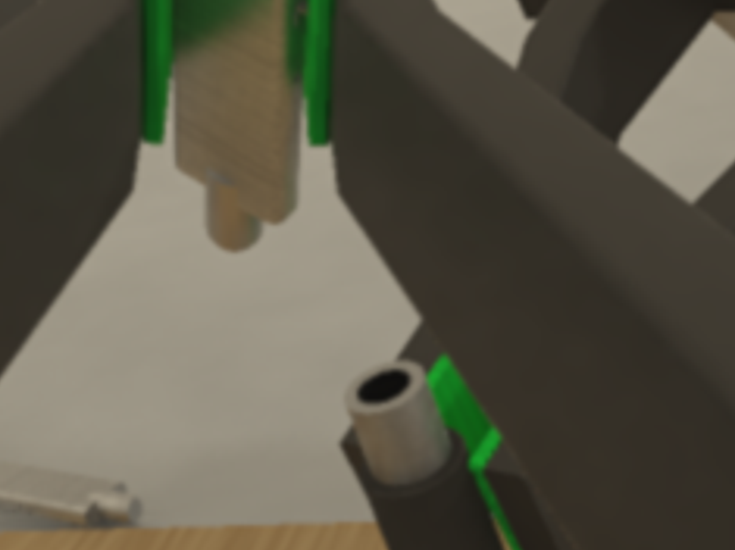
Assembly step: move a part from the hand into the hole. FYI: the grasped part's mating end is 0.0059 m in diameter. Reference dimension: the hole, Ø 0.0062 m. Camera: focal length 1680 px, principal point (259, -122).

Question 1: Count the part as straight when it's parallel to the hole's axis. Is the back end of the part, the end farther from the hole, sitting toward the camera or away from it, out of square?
Toward the camera
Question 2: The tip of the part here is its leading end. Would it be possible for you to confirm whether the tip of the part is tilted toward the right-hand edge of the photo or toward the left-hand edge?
It is tilted toward the left-hand edge.
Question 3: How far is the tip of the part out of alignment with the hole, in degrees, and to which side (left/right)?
15 degrees, left
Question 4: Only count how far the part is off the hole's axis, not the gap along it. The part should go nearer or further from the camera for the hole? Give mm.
Further, 3.7 mm.
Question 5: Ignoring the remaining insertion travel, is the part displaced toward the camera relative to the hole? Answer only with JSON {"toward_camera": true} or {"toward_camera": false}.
{"toward_camera": true}
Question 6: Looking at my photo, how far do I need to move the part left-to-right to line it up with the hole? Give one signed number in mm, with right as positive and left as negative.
+8.6 mm
